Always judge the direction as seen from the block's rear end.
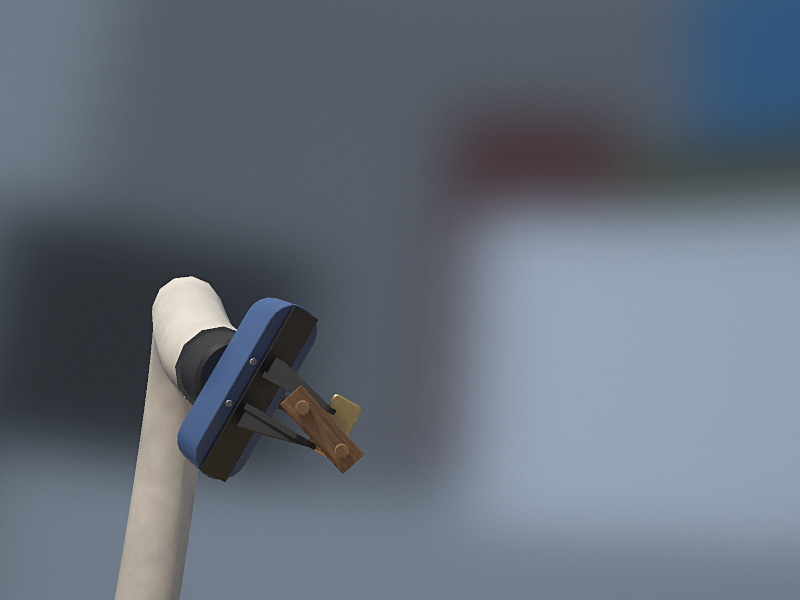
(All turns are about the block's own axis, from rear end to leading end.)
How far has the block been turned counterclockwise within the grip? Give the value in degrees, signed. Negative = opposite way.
18.2
